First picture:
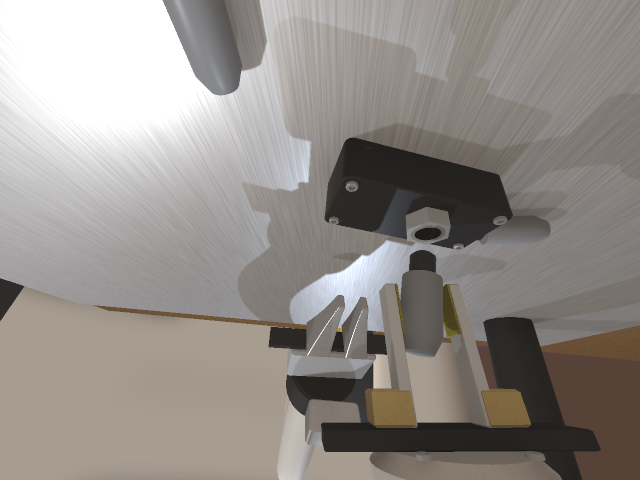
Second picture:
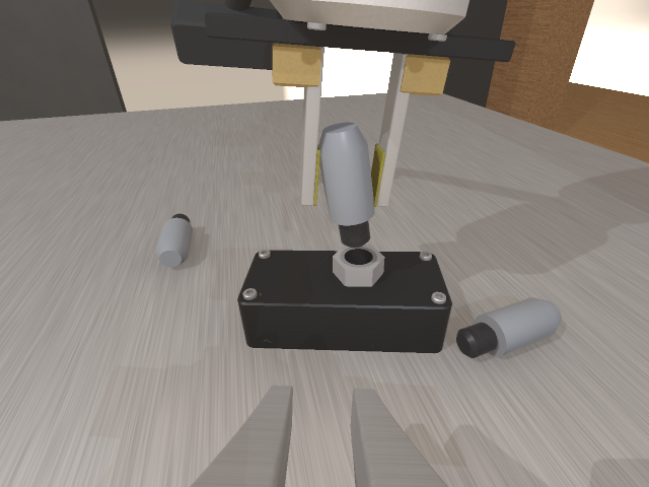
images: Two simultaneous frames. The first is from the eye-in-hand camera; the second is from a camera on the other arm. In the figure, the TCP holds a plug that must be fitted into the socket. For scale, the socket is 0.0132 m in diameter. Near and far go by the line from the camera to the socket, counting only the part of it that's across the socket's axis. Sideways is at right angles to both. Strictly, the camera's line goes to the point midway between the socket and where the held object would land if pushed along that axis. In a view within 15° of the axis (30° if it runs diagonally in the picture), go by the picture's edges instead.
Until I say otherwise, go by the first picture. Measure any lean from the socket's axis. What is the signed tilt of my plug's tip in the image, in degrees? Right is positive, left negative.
7°

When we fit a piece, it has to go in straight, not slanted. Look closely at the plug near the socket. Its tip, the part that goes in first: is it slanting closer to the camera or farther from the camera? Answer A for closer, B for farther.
B

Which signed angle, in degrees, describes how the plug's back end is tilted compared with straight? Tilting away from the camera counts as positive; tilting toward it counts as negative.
-4°

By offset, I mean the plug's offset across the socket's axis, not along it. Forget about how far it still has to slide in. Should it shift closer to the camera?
Yes

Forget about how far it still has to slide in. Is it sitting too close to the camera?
No

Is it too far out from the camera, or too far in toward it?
Too far out from the camera, 3 mm.

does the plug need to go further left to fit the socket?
no
